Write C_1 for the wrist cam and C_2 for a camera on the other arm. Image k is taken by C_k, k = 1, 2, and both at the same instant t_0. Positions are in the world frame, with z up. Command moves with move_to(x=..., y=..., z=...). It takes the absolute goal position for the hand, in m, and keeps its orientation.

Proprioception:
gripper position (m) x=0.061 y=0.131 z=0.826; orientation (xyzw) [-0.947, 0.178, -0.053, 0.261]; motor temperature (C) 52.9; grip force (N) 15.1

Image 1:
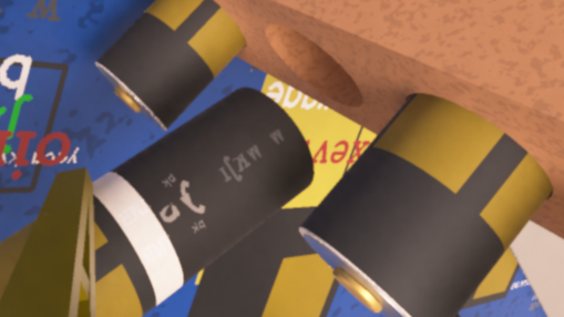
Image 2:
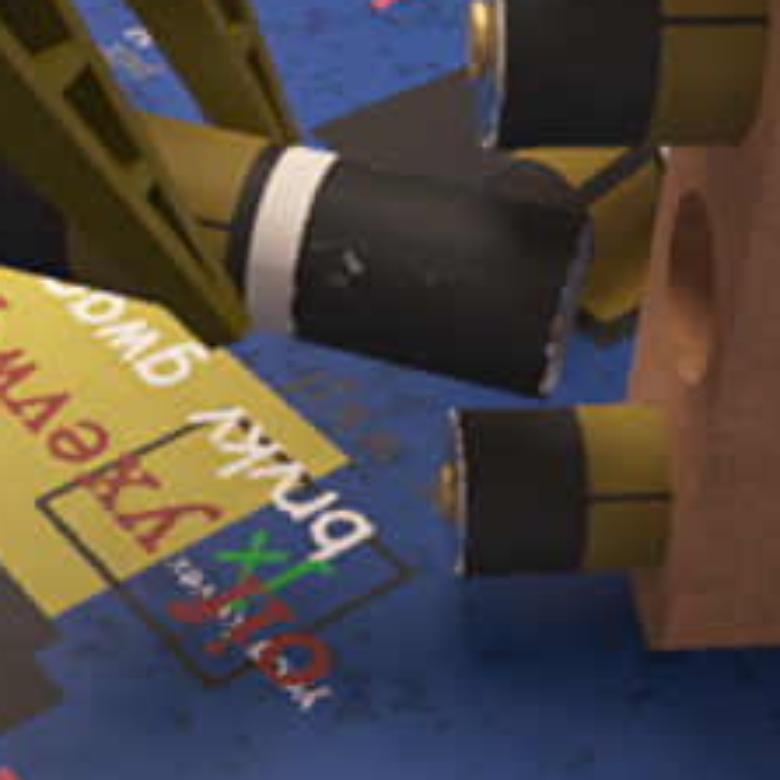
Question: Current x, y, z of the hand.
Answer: x=0.061 y=0.131 z=0.826
